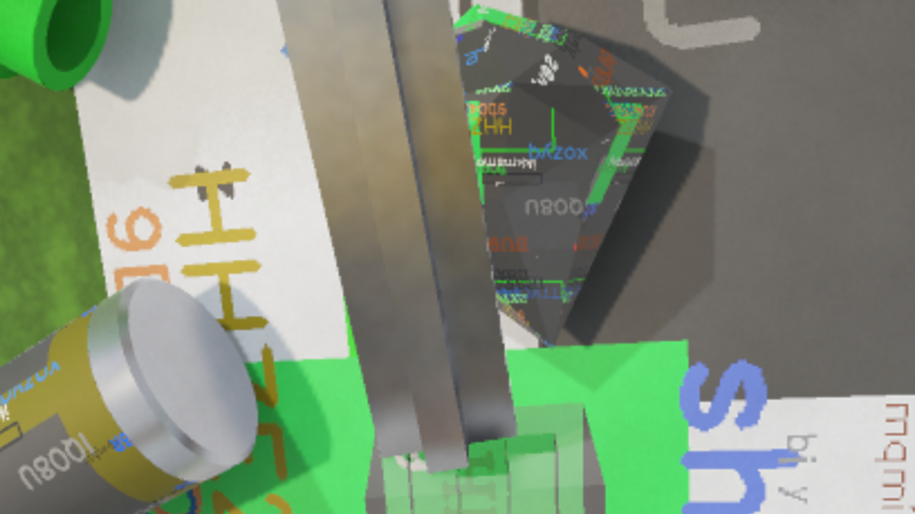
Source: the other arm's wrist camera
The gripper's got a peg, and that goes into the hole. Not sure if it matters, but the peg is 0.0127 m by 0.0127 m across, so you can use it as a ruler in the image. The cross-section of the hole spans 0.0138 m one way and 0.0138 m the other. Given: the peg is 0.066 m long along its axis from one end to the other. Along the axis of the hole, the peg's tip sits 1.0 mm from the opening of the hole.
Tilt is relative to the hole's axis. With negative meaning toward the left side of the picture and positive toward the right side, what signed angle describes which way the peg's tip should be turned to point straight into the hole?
-7°
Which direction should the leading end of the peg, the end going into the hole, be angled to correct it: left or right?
left
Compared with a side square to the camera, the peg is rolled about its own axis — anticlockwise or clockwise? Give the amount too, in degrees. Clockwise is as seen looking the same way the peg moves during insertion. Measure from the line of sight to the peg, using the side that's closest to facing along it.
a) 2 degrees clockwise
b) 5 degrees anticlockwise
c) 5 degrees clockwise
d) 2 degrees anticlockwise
c
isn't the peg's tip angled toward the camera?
no
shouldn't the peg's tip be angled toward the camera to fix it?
yes
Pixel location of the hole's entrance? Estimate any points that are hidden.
[481, 446]
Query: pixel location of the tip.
[448, 438]
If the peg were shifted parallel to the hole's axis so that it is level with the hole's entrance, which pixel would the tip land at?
[449, 448]
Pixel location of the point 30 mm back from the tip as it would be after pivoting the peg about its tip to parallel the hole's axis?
[426, 90]
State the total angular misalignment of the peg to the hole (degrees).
8 degrees
